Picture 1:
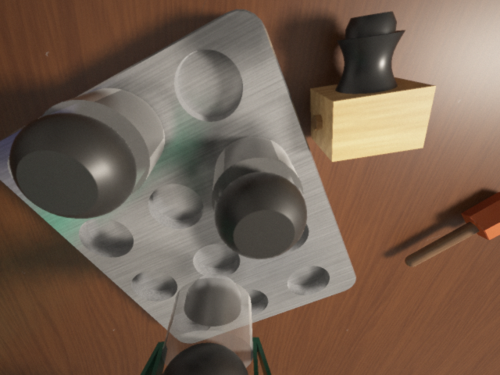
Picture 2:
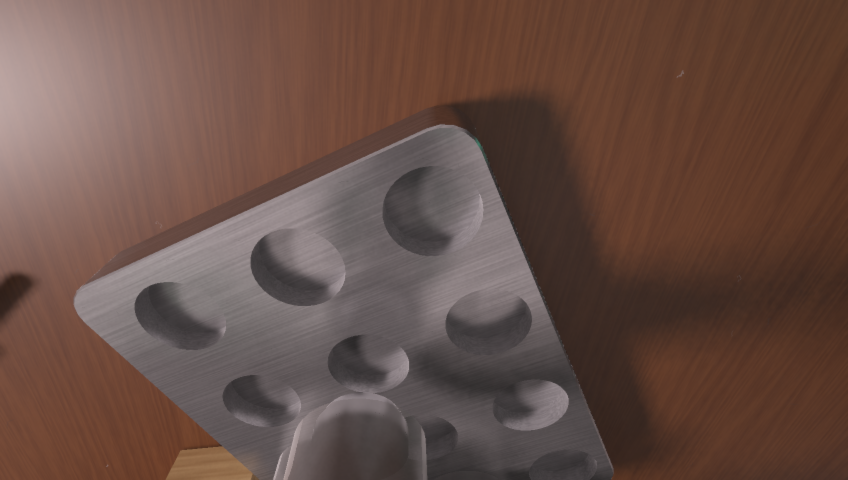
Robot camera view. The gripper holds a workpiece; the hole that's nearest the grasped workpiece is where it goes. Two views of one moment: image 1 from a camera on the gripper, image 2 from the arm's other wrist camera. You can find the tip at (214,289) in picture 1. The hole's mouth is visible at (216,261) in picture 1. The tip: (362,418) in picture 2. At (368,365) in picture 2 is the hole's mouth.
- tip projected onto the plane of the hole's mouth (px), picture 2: (369,367)

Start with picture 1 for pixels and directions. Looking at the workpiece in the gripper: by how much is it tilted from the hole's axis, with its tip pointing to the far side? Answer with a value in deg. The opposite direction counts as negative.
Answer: -1
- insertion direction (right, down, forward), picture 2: [-0.01, -0.51, 0.86]
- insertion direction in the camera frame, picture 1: [-0.07, -0.49, 0.87]
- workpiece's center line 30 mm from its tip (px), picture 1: (208,353)
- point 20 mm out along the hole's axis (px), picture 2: (361,417)

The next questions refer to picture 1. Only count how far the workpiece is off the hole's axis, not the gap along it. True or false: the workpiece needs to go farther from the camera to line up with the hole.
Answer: True
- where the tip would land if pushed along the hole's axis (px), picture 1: (216,260)
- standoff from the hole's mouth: 19.6 mm
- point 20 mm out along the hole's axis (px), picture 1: (215,291)
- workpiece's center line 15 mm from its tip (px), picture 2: (358,467)

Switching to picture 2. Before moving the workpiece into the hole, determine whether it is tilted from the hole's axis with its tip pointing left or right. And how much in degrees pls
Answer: left, 2°

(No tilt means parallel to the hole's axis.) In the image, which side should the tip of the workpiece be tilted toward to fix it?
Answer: Right

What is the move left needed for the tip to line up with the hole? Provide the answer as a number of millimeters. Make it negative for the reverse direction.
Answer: +0.4
